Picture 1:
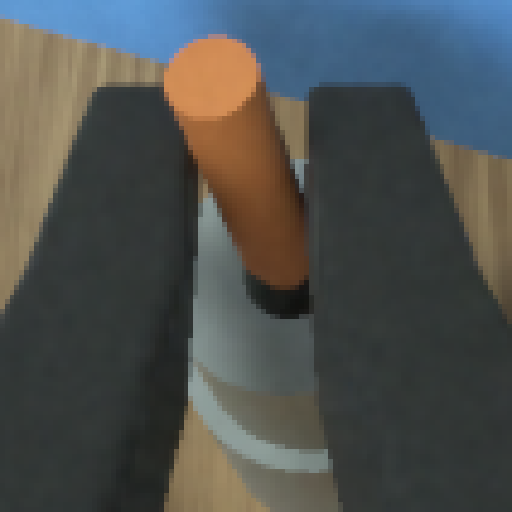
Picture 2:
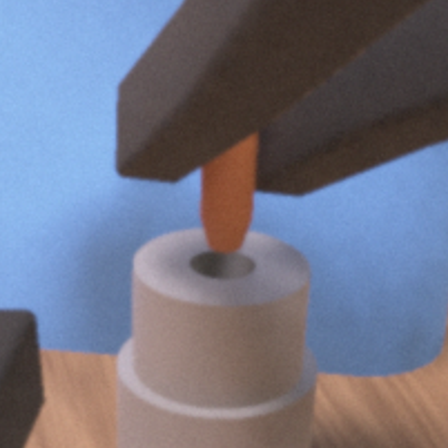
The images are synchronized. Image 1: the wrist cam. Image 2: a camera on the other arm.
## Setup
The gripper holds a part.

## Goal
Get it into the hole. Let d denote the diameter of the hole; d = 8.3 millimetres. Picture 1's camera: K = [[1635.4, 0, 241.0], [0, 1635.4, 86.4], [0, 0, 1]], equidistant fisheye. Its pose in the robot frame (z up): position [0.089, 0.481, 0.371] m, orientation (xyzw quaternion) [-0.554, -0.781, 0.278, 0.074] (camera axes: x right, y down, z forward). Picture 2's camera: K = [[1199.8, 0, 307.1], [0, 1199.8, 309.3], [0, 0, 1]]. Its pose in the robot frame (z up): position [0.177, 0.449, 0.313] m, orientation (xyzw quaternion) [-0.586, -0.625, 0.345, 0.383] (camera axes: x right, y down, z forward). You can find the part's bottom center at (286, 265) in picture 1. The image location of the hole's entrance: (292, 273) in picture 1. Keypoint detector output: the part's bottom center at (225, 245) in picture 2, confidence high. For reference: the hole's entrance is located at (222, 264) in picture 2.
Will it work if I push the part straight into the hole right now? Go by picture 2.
Yes. It's lined up and straight, so guide it straight in.
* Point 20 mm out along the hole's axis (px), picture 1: (247, 160)
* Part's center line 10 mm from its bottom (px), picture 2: (228, 168)
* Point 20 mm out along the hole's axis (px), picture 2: (229, 110)
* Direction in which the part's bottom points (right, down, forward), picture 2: [-0.07, 0.88, 0.47]
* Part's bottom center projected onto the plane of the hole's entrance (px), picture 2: (224, 266)
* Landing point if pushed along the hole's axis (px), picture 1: (292, 280)
